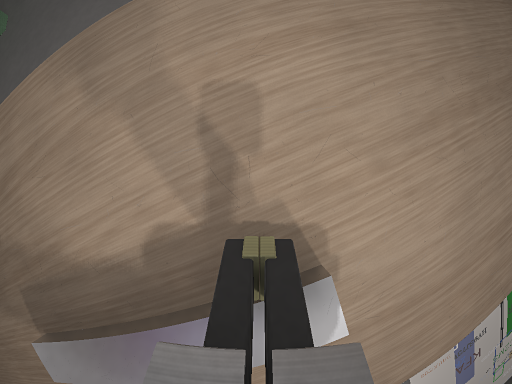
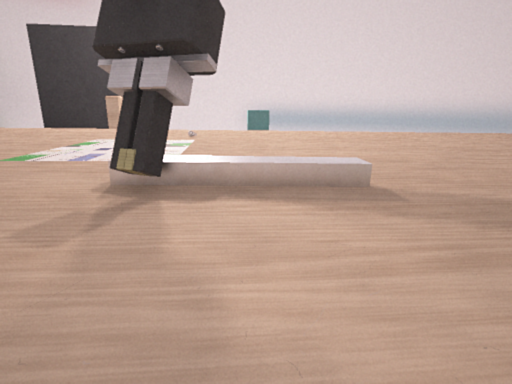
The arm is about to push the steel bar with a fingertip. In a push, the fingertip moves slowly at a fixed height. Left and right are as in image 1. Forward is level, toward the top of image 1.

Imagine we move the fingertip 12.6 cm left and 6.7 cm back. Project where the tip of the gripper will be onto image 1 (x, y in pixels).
(73, 338)

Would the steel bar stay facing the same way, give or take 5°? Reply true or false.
true

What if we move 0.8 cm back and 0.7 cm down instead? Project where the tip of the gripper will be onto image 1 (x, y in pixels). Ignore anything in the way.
(259, 270)

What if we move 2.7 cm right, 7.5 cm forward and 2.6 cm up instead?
(326, 84)
